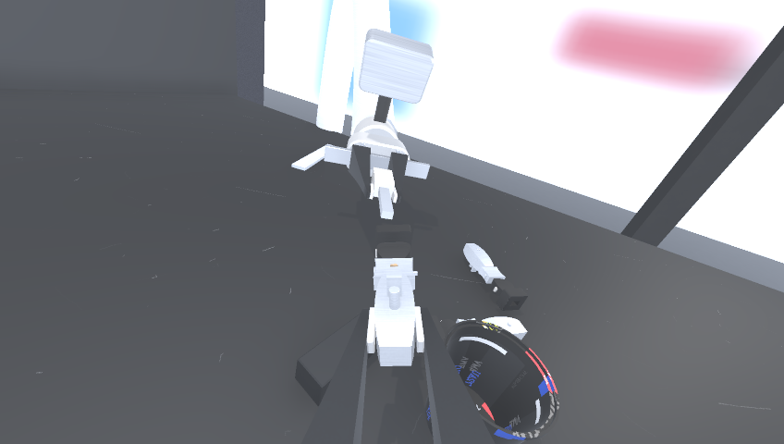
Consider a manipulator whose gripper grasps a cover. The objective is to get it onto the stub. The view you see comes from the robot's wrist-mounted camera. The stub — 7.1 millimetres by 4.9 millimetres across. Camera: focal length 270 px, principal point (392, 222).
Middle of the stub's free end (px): (387, 215)
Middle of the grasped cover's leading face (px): (393, 237)
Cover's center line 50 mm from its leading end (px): (394, 302)
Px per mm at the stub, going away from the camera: 1.4
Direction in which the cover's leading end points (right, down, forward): [0.00, -0.43, 0.90]
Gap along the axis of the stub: 23.0 mm
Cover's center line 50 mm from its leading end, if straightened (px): (406, 311)
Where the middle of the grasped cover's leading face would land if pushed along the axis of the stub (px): (389, 216)
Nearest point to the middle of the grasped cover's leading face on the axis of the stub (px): (390, 236)

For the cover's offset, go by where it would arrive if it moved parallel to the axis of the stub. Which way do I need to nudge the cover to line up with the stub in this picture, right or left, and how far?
Left, 1.4 mm

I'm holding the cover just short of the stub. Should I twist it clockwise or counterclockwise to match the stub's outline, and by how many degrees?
Clockwise, 14 degrees.

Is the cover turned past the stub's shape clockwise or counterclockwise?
counterclockwise

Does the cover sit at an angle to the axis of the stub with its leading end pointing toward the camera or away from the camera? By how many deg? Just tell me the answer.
Away, 6°

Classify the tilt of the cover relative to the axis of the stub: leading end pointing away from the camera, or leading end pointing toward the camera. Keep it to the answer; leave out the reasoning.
Away

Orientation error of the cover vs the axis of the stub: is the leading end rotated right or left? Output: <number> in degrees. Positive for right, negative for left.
4

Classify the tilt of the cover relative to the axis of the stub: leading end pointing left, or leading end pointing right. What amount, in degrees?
Right, 4°
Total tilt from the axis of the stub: 8°
